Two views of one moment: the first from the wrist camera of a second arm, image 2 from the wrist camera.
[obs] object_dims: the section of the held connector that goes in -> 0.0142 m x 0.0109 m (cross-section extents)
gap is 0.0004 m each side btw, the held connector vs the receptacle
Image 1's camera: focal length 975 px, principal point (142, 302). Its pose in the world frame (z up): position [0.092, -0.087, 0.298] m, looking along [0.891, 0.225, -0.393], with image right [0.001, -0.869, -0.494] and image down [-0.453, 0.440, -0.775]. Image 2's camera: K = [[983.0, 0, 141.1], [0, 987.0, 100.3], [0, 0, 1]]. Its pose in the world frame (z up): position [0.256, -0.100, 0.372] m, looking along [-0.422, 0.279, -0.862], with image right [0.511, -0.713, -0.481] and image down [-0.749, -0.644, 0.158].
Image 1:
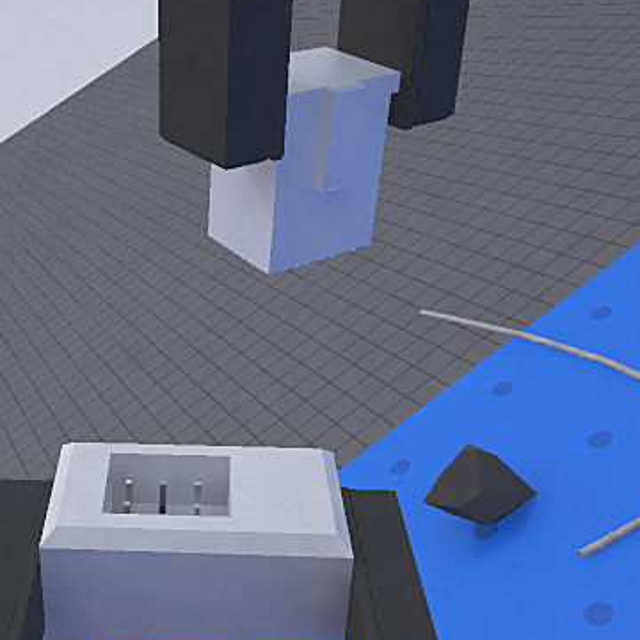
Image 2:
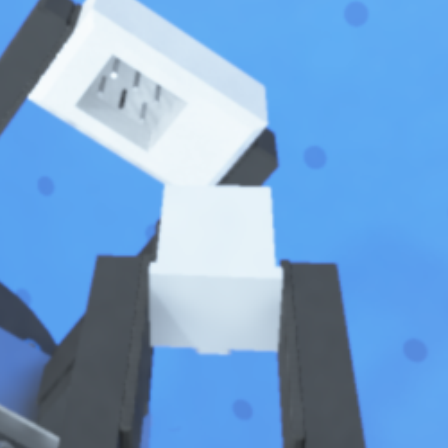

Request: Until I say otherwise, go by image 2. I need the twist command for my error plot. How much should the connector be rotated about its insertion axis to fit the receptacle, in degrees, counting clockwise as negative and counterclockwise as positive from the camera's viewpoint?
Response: -35°
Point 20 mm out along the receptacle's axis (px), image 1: (168, 336)
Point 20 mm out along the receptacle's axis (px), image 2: (119, 167)
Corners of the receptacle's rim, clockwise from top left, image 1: (110, 453), (230, 456), (232, 517), (101, 513)
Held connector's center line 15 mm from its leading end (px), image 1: (300, 111)
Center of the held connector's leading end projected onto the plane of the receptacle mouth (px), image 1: (275, 455)
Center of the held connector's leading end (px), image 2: (216, 217)

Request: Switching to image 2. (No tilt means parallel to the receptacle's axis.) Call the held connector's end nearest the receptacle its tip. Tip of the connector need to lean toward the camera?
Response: No
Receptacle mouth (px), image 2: (130, 104)
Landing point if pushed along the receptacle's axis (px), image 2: (217, 119)

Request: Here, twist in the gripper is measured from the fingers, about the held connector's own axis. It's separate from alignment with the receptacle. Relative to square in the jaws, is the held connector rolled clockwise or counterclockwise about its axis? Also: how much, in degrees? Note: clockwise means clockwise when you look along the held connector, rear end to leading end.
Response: 0°
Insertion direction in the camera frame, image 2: [0.08, -0.45, 0.89]
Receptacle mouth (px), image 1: (168, 483)
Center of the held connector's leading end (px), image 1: (288, 242)

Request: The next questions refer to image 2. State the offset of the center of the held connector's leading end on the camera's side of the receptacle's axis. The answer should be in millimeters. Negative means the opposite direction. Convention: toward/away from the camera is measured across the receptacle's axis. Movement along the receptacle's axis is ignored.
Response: -1.1
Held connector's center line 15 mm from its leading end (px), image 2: (215, 289)
